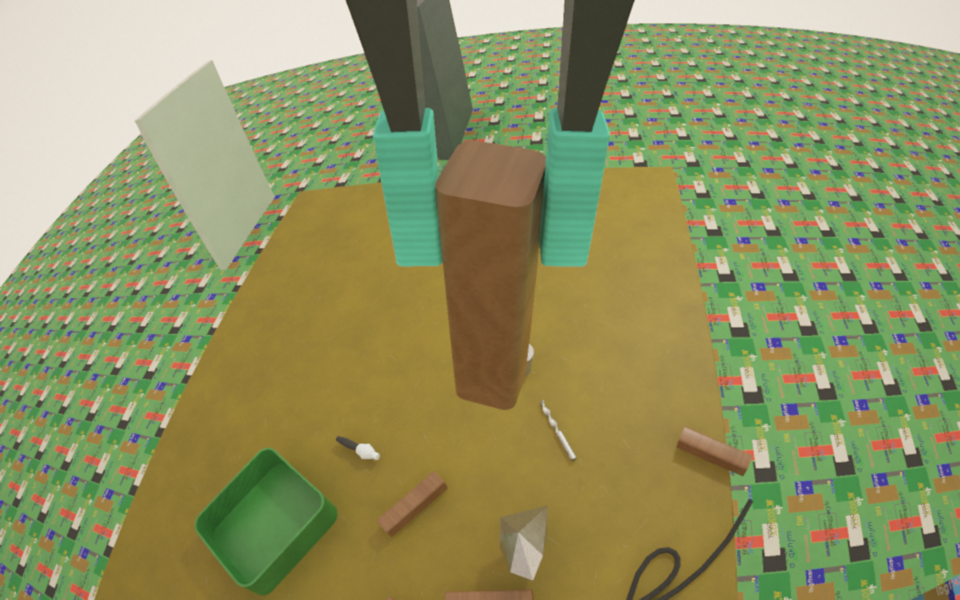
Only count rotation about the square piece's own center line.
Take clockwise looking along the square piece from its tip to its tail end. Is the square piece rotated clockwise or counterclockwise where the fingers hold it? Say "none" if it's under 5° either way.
counterclockwise
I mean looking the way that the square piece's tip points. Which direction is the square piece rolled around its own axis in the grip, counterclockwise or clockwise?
clockwise
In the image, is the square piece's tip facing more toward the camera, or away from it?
away
